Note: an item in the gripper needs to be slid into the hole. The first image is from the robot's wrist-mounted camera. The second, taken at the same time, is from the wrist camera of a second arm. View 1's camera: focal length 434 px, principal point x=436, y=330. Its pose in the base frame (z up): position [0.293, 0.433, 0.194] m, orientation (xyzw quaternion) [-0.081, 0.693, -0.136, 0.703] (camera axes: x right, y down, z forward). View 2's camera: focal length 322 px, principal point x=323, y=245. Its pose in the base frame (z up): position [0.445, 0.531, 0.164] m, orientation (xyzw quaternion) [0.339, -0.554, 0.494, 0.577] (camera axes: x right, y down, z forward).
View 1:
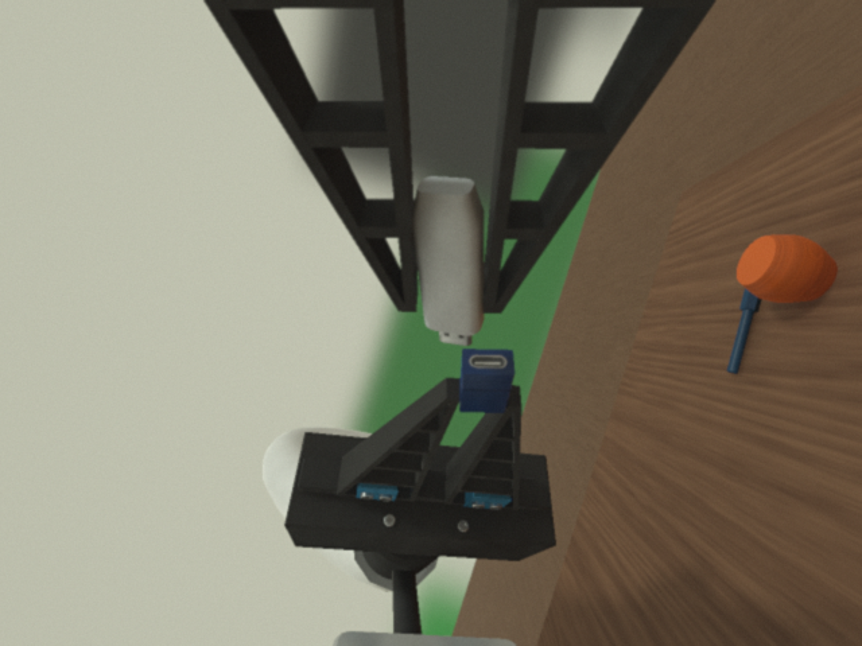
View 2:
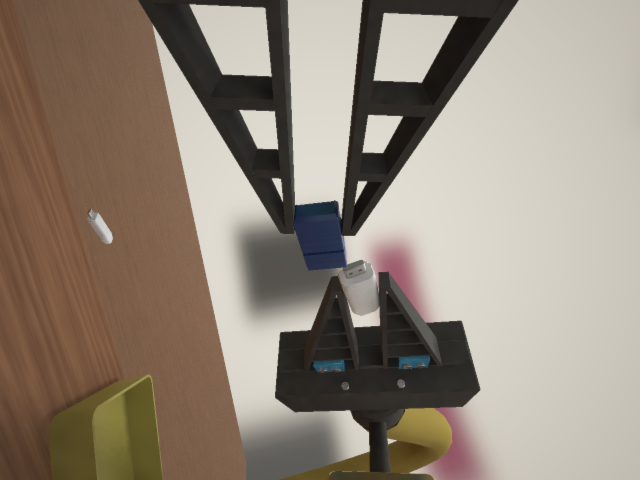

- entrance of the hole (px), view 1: x=488, y=361
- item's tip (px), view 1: x=455, y=341
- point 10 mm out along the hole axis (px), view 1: x=491, y=340
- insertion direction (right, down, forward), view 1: [0.01, 0.58, 0.81]
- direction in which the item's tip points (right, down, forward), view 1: [0.08, 0.69, 0.72]
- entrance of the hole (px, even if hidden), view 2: x=327, y=260
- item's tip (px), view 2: x=353, y=265
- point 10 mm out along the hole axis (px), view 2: x=331, y=276
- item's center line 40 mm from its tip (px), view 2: x=366, y=306
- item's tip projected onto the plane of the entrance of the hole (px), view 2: x=351, y=253
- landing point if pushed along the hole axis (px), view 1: x=455, y=354
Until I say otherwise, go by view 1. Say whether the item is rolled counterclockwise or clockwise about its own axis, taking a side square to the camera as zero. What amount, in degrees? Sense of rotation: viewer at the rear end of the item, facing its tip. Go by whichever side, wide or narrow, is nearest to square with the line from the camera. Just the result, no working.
clockwise, 17°
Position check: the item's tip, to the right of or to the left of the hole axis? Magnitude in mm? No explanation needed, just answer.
left, 9 mm
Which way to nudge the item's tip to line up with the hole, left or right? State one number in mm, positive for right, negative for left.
9
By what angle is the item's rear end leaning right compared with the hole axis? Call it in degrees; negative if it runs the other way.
-5
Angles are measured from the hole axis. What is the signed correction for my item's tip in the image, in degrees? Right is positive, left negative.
-5°
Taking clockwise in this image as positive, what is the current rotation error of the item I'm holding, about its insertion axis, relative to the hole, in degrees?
+14°
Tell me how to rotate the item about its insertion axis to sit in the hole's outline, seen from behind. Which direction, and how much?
Counterclockwise, 14 degrees
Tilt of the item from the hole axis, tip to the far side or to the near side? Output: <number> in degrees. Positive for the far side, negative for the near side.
-8
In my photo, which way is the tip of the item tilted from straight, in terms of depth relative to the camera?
Toward the camera
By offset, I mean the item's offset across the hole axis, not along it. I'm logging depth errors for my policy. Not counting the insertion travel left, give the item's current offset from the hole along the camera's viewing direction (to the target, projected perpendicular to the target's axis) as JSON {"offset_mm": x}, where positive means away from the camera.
{"offset_mm": 1}
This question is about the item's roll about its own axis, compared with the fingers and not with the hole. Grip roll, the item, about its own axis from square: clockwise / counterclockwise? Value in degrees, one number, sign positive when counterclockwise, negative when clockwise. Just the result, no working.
-14
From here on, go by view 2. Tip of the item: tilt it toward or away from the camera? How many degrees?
Away, 8°
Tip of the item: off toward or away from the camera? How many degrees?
Toward, 8°
